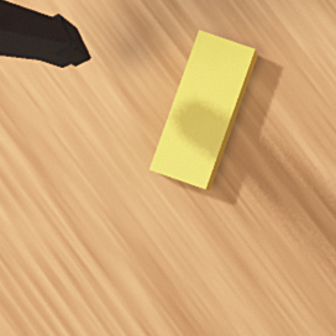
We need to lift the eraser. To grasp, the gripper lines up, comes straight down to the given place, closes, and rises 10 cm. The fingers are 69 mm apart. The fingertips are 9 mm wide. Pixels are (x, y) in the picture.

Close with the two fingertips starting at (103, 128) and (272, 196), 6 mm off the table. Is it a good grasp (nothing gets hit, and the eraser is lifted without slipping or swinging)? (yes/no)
yes
